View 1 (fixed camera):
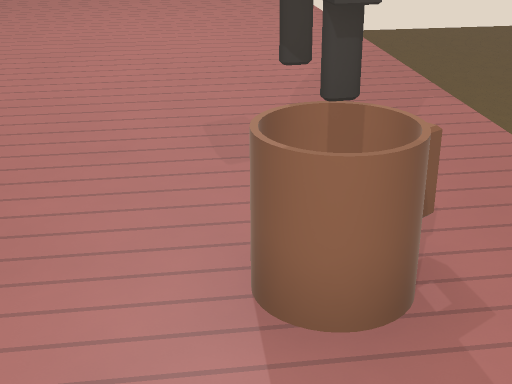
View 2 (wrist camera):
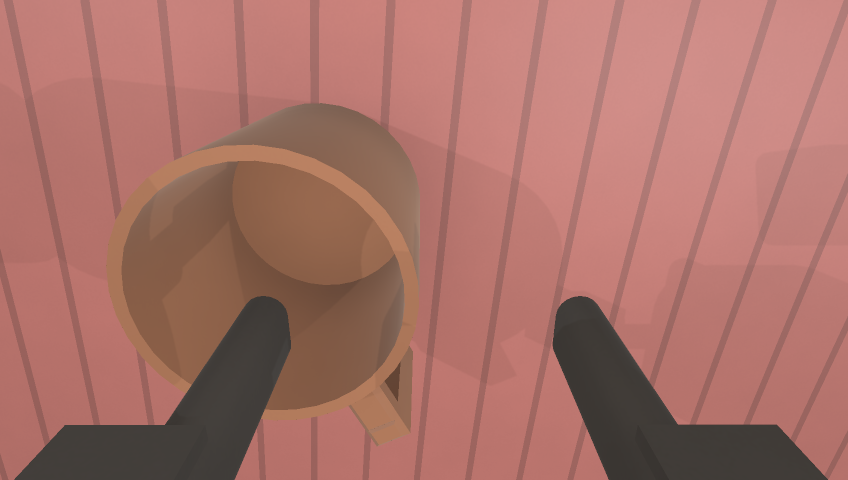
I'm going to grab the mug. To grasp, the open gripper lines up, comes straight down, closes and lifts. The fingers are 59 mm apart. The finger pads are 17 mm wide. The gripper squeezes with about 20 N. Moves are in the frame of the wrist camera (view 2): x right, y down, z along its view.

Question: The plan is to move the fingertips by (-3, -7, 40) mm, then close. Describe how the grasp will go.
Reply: It's held firmly, and lifts cleanly.

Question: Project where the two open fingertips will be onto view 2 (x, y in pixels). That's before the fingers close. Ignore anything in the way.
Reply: (314, 279) and (507, 279)

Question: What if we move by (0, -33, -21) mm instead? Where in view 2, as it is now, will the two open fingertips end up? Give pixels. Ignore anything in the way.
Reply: (259, 164) and (582, 165)

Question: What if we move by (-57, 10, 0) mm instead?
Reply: (36, 371) and (298, 370)

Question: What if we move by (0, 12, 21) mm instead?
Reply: (311, 357) and (531, 357)

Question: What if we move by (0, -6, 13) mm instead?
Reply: (305, 292) and (538, 292)

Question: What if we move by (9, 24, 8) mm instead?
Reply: (337, 418) and (579, 418)

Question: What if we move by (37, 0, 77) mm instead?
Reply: (442, 290) and (596, 290)

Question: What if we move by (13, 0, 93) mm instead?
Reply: (384, 286) and (526, 286)
